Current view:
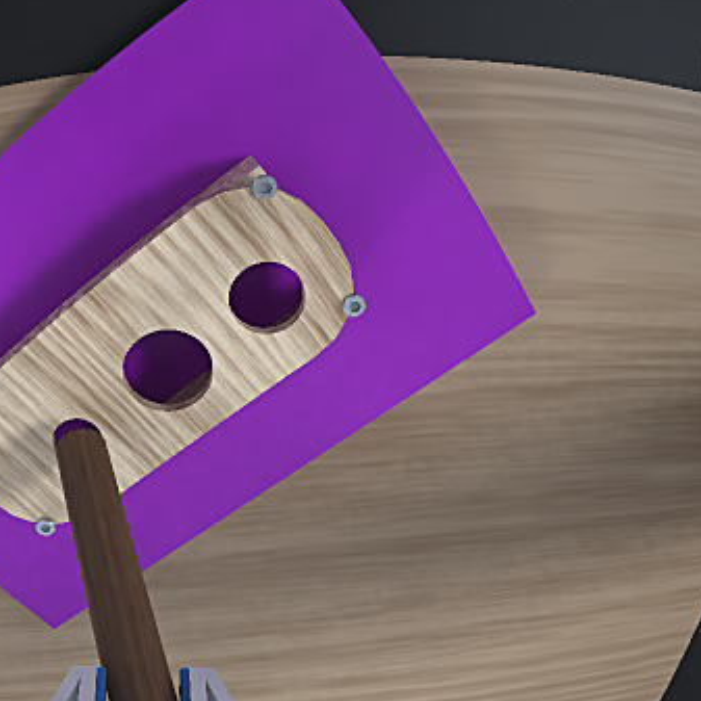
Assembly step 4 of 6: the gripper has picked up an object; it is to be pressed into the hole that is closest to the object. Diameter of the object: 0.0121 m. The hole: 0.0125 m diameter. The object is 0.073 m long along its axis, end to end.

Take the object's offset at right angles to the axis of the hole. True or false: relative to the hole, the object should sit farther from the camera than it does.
True
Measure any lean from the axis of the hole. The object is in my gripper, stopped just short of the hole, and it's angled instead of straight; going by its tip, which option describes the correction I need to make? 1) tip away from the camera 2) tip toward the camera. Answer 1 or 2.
1
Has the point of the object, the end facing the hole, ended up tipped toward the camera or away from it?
Toward the camera
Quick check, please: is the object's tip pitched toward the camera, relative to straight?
Yes
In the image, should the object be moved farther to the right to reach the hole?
No
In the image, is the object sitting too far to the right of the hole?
Yes
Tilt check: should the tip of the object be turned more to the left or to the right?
right
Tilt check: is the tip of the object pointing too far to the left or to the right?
left
